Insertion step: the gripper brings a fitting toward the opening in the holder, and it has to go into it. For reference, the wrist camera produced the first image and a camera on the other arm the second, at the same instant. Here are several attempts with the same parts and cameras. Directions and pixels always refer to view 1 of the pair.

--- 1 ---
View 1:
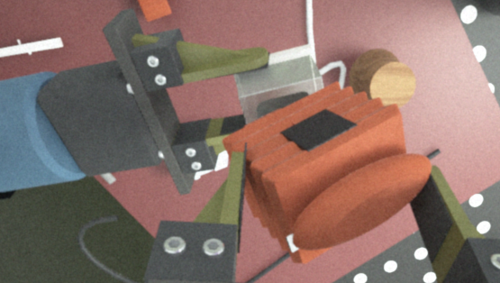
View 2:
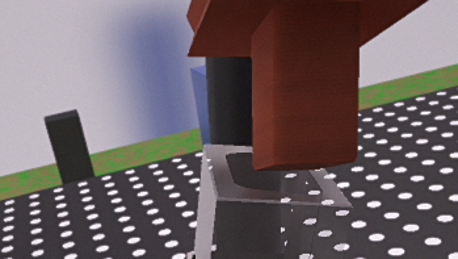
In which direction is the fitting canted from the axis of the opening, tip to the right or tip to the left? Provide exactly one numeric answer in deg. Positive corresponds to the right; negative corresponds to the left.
-22
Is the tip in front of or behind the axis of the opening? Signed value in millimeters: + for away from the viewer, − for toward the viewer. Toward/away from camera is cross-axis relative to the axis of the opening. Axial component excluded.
3.3
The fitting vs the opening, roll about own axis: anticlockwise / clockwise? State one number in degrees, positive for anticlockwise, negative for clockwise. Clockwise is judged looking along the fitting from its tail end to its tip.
3
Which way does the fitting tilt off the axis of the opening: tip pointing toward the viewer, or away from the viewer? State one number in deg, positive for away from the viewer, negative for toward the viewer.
5
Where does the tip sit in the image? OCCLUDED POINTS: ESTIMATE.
[266, 131]
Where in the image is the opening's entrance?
[286, 114]
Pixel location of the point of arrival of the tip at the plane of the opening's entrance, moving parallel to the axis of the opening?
[265, 126]
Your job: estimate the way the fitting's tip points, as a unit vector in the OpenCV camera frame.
[-0.46, -0.42, 0.78]
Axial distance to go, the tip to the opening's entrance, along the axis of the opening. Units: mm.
3.9 mm

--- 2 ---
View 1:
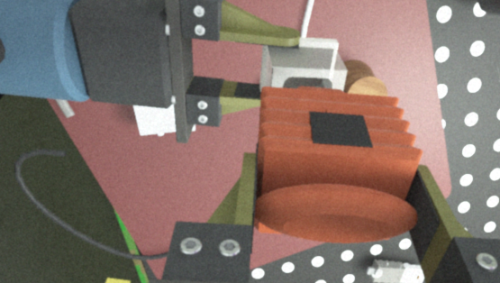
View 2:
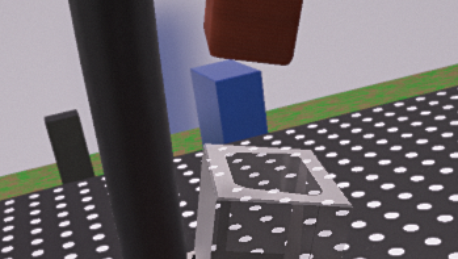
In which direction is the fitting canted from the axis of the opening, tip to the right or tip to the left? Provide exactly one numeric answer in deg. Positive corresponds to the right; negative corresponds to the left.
5
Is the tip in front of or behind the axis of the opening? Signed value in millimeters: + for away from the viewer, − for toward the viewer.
-7.2
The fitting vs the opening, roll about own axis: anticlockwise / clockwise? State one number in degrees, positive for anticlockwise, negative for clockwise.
0
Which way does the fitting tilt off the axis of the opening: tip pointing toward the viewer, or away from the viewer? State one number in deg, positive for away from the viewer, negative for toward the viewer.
2
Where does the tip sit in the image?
[318, 102]
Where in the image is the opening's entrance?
[306, 94]
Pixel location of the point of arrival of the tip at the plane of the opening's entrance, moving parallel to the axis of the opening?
[309, 77]
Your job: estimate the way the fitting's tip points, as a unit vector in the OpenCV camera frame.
[-0.02, -0.66, 0.75]
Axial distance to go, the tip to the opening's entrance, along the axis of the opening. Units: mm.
22.0 mm
